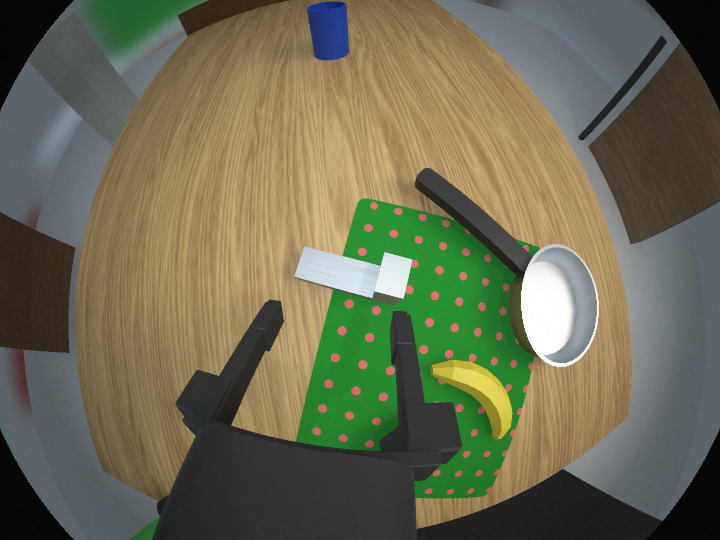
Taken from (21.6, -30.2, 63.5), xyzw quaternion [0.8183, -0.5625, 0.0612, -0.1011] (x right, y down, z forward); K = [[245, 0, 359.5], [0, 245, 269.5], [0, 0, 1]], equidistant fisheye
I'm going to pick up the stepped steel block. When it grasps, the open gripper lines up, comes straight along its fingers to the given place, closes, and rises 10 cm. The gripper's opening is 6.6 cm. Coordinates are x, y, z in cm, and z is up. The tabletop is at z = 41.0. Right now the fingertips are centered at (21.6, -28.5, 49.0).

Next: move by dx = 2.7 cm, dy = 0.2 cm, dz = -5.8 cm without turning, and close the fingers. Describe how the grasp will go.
A finger hits the stepped steel block on the way in.
